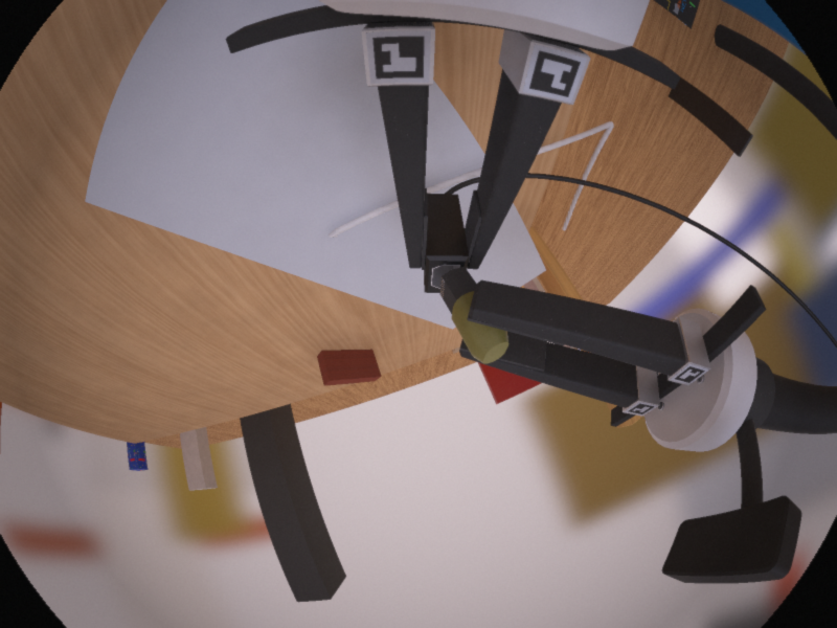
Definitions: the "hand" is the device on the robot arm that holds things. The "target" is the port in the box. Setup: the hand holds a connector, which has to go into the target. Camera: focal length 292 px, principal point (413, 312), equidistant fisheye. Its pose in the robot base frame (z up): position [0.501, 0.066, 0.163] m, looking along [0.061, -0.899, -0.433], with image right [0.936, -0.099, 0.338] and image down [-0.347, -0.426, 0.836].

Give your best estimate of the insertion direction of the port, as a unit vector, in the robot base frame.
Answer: [0.33, -0.10, -0.94]
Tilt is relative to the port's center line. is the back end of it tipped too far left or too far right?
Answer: right
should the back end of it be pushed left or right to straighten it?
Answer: left
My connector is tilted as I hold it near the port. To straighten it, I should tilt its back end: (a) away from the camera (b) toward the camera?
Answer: a
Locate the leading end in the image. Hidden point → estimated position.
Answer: (451, 282)
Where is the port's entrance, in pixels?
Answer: (444, 277)
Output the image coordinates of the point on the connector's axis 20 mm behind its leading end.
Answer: (469, 310)
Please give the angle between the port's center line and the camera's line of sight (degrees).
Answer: 52.4°
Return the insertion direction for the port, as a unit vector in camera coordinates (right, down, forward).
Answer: [0.00, -0.86, 0.52]
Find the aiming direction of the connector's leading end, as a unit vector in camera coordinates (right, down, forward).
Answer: [-0.36, -0.73, 0.58]
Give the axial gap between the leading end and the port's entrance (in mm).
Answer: 3.4 mm
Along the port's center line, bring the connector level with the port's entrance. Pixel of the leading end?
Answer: (451, 277)
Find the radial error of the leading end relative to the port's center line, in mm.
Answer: 3.2 mm
